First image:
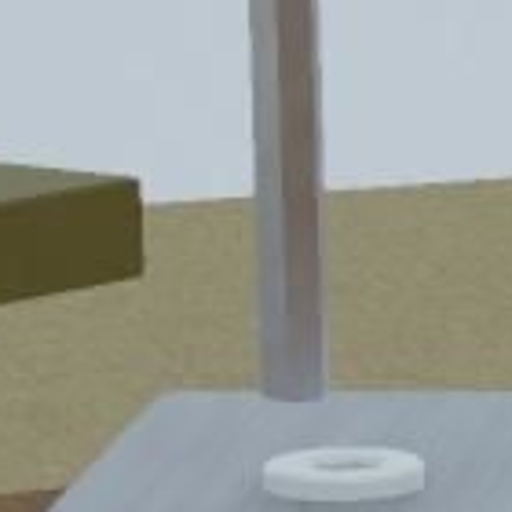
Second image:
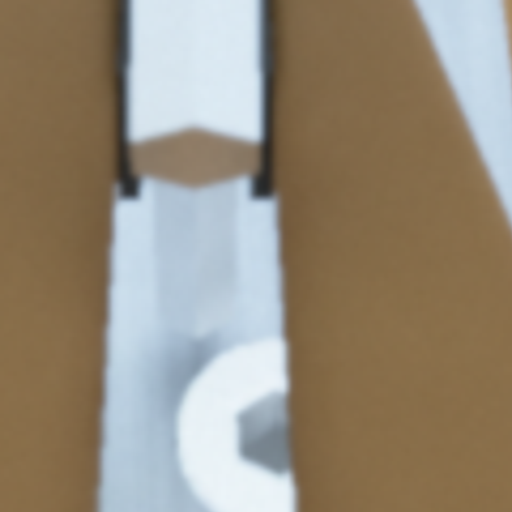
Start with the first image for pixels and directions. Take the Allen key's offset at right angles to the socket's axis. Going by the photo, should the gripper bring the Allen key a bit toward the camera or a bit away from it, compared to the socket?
A bit toward the camera, 8 mm.

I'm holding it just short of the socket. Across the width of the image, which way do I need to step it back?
To the right.

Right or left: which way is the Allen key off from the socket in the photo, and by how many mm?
Left, 4 mm

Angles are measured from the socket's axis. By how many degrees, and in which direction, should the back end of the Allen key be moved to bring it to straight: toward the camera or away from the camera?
2°, away from the camera

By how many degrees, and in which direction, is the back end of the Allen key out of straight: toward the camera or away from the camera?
2°, toward the camera
